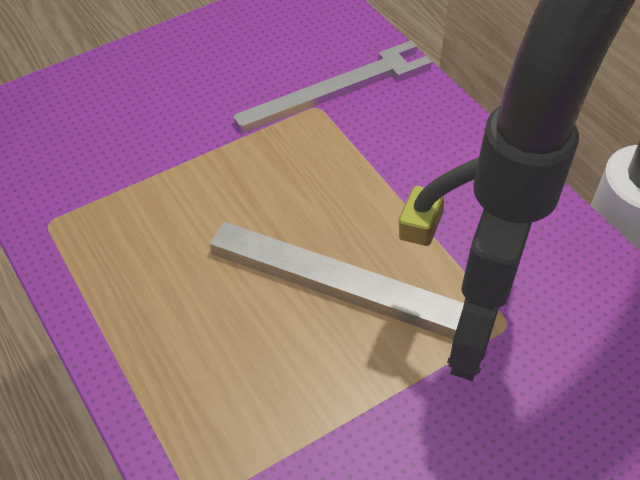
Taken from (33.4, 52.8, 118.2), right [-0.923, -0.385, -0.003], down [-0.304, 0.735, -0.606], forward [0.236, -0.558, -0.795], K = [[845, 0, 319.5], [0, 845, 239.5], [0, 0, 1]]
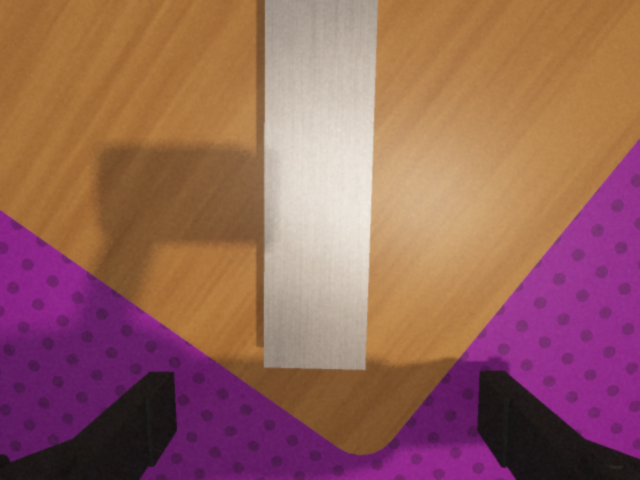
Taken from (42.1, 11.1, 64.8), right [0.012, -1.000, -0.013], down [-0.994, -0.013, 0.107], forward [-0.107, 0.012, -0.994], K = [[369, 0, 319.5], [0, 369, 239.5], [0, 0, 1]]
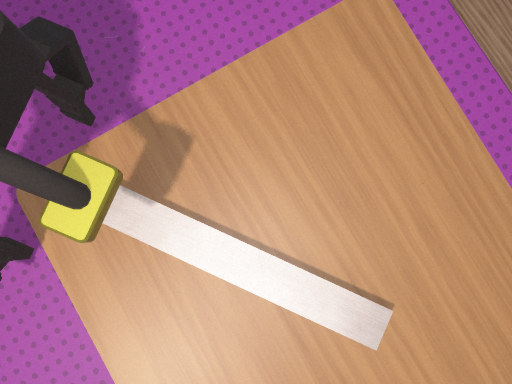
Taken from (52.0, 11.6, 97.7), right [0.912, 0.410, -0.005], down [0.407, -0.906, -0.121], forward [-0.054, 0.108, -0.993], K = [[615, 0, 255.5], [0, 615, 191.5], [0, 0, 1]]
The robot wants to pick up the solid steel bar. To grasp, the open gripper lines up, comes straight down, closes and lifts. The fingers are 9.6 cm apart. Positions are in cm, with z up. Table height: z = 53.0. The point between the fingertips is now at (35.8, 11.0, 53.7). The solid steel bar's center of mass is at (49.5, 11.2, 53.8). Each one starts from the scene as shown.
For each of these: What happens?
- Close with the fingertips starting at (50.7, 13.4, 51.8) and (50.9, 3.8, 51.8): A finger hits the table on the way in.
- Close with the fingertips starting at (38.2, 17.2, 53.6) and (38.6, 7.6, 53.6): It swings in the fingers, since they grip too far from its center of mass.
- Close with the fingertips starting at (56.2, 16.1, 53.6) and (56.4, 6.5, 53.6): It swings in the fingers, since they grip too far from its center of mass.
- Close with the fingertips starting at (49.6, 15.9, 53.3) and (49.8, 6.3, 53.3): It's held firmly, and lifts cleanly.
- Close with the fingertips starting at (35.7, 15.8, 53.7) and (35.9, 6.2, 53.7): The fingers miss it, and close on air.
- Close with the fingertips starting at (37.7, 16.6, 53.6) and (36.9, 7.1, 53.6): It swings in the fingers, since they grip too far from its center of mass.
